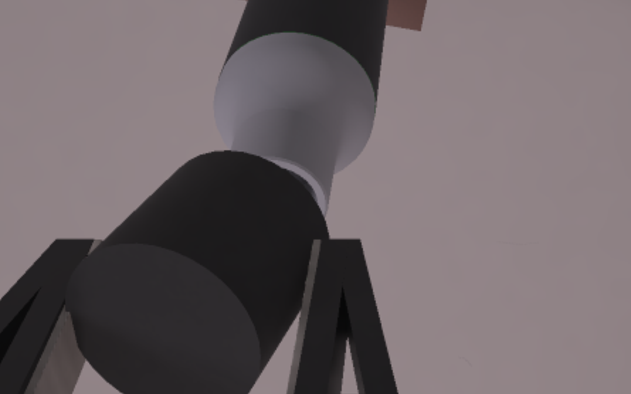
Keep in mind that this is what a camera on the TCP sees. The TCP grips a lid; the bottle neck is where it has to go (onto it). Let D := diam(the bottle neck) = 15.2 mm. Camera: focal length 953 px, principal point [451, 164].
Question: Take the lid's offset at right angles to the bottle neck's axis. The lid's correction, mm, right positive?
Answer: 2.4 mm
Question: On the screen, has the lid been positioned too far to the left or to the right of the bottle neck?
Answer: It has been positioned too far to the left.
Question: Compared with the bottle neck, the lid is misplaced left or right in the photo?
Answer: Left
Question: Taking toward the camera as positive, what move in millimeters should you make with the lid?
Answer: -9.4 mm
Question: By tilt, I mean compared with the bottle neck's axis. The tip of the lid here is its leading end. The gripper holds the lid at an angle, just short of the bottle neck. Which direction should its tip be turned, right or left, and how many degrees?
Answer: Left, 15 degrees
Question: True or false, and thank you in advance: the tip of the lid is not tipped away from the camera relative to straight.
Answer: False
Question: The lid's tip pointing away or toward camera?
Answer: away
